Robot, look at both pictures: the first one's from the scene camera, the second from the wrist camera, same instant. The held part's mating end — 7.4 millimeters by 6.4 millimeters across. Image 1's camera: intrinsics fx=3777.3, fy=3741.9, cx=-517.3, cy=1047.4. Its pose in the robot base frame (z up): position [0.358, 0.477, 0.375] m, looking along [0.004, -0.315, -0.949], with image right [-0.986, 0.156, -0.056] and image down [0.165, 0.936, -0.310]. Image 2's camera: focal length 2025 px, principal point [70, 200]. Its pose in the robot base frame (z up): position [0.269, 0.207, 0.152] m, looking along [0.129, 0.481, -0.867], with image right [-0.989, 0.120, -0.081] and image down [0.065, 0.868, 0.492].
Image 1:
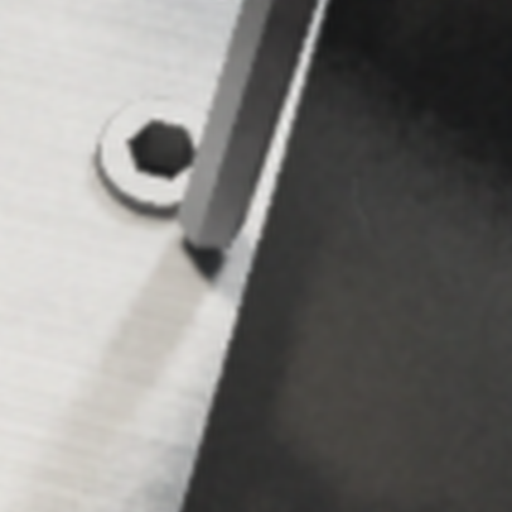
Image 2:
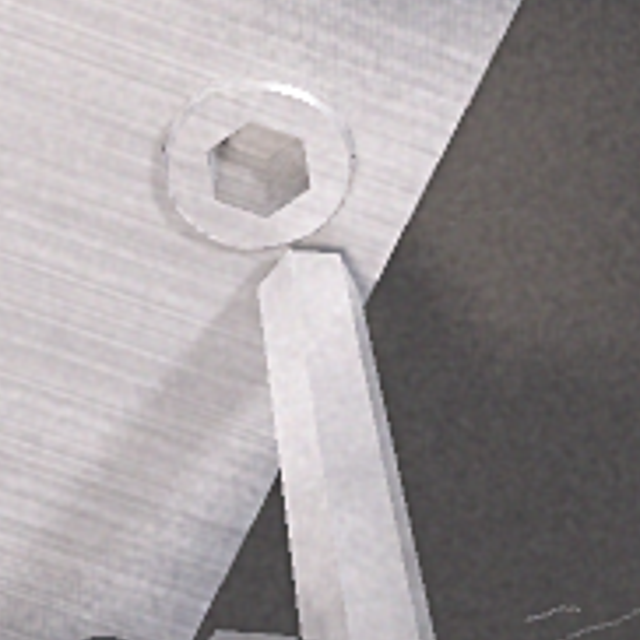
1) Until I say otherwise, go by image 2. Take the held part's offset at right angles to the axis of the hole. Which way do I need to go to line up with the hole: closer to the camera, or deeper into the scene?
Closer to the camera.
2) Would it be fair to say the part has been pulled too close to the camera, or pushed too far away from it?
pushed
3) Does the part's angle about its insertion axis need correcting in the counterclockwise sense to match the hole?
No.
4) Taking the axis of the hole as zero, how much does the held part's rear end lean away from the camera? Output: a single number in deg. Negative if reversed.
-3.0
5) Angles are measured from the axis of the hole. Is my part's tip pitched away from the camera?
Yes.
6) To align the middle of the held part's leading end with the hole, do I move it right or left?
Left
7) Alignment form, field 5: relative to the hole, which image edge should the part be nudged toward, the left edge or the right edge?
Left edge
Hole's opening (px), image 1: [162, 149]
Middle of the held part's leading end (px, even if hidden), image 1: [210, 223]
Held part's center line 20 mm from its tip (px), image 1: [246, 108]
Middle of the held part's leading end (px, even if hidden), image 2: [308, 288]
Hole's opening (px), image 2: [258, 170]
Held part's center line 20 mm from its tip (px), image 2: [334, 439]
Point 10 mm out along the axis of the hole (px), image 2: [258, 242]
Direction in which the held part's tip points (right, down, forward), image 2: [0.02, -0.44, 0.90]
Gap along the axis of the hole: 0.0004 m
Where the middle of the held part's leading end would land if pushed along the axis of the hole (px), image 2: [308, 285]
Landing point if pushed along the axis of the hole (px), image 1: [209, 225]
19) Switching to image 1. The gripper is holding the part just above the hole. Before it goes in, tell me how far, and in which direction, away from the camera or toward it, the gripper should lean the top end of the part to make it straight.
4.0 degrees, toward the camera
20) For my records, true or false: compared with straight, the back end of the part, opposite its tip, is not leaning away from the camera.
False
